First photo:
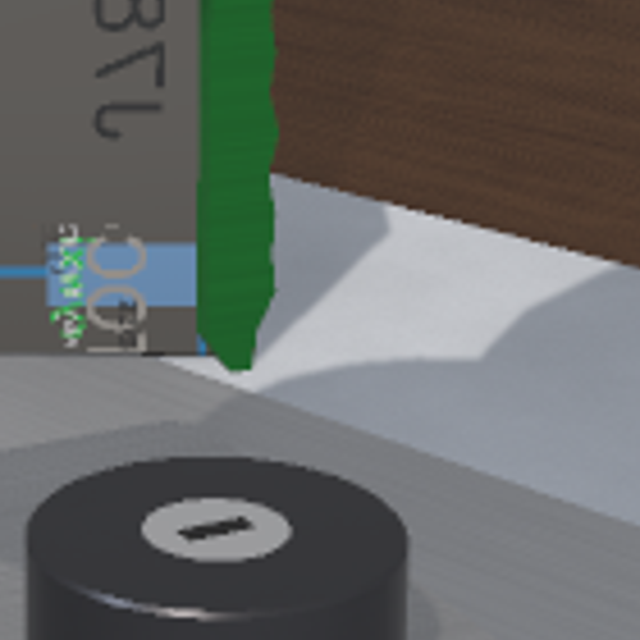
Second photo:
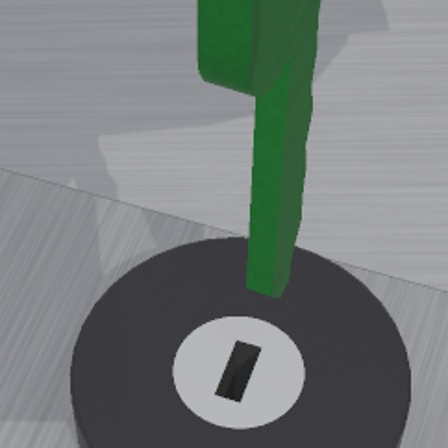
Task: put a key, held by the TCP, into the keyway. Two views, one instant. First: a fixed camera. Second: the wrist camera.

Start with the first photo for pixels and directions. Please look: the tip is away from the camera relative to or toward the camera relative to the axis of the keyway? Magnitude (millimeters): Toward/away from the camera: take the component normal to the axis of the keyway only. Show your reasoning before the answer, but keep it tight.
The first photo: tip at (236,366), keyway at (216,529)
The second photo: tip at (271,285), keyway at (238,371)
Let g be the gap along the axis, d the offset away from the first photo's camera, and s the offset to the right in the first photo
s ≈ 1.4 mm
In the first photo it looks 12.8 mm out along the axis: 0.91 g + 0.41 d = 12.8
In the second photo it looks 2.4 mm across the axis (right is positive): -0.7 d + 0.71 s = 2.4
Solving: g = 15.0 mm, d = -2.0 mm
Answer: toward, 2.0 mm

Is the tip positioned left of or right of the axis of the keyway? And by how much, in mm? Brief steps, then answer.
Tip at (236,366), keyway at (216,529)
Gap along the axis ≈ 14.9 mm
Pushed straight in, it lands at (233,540)
Its miss has a component of 17.3 px right
Scale that way ≈ 12.38 px/mm
Offset = 17.3 / 12.38 = 1.4 mm
Answer: right, 1.4 mm

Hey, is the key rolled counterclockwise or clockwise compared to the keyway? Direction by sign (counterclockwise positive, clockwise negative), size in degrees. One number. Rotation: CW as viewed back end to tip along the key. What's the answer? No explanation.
-4
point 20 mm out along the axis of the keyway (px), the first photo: (219,297)
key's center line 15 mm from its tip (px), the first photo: (238,186)
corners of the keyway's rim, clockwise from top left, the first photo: (174,530), (242,516), (257,528), (189,542)
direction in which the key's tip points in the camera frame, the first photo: [0.00, 0.96, 0.27]
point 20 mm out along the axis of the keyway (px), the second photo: (244,243)
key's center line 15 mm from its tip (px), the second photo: (280,170)
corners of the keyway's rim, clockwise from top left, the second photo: (236,340), (262,347), (240,403), (214,395)
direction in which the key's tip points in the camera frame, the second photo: [0.09, 0.55, 0.83]
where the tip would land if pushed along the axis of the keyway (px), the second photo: (264,376)

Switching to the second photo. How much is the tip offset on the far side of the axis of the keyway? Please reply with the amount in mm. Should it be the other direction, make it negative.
-0.4
